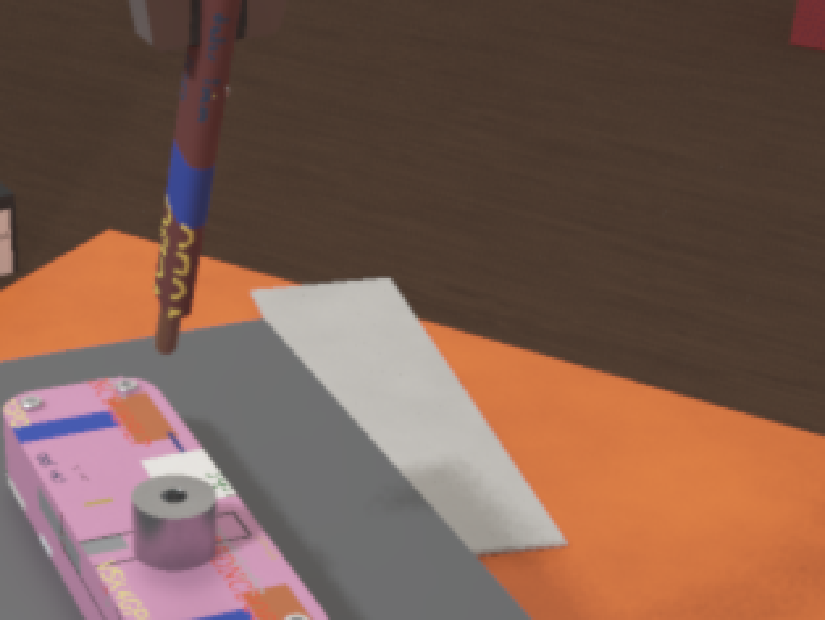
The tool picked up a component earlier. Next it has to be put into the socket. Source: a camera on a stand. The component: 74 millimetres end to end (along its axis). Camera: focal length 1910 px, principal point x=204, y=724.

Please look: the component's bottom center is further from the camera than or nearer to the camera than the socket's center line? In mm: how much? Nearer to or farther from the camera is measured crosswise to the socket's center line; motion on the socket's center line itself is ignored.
3.1 mm further
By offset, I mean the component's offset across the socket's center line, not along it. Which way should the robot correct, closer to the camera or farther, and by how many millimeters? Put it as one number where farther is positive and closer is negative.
-3.1 mm
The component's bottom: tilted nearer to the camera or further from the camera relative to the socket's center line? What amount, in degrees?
15° further
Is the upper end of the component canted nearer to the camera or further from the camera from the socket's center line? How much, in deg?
15° nearer
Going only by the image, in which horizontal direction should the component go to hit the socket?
Rightward
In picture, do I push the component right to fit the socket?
Yes
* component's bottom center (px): x=165, y=349
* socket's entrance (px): x=174, y=495
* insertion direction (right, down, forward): [0.00, 0.79, 0.61]
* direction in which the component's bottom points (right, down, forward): [-0.13, 0.60, 0.79]
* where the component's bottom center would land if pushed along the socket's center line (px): x=166, y=485
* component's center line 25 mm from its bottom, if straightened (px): x=163, y=189
